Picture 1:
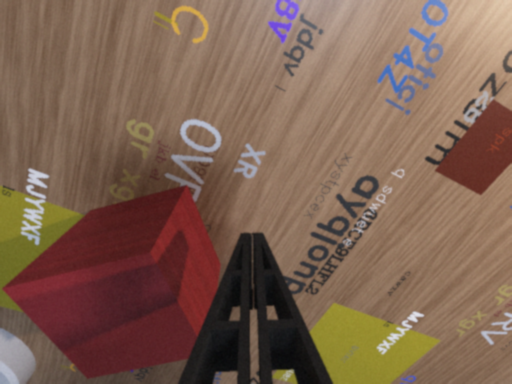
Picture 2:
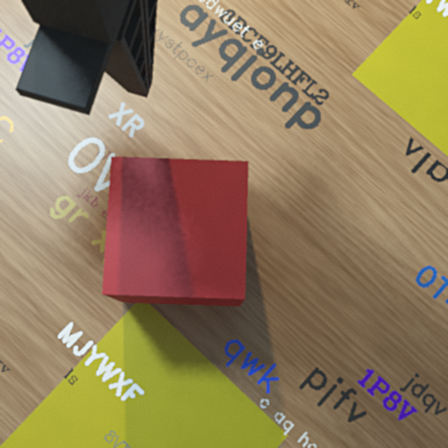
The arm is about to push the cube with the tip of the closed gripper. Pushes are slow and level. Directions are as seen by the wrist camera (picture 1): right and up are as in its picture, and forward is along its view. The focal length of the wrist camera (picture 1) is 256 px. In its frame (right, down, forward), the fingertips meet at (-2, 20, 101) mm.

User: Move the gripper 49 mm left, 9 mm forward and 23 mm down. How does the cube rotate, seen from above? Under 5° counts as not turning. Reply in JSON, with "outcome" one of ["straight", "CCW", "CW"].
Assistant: {"outcome": "CCW"}
